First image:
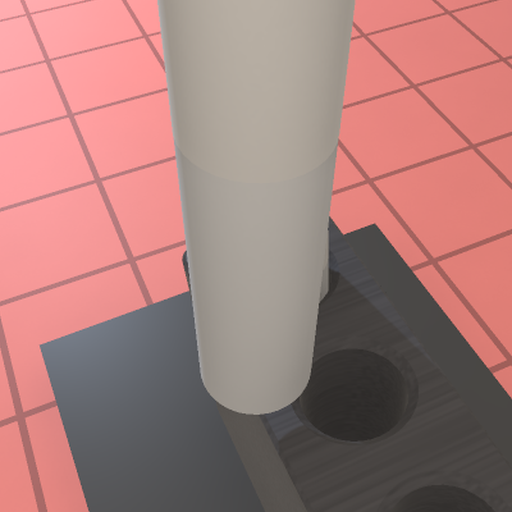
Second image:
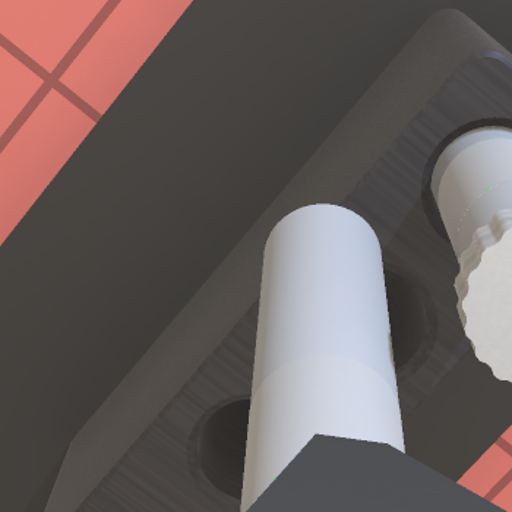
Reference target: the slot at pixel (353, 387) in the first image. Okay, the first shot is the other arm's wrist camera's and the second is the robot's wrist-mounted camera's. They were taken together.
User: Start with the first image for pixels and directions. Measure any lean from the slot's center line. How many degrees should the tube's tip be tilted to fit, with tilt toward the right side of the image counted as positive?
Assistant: 5°
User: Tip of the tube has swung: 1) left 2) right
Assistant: 1
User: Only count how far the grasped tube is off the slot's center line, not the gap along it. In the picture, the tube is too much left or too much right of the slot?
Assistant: Too much left
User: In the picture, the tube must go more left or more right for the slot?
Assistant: More right
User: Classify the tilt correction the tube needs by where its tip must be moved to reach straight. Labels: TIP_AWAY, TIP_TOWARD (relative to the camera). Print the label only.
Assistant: TIP_TOWARD
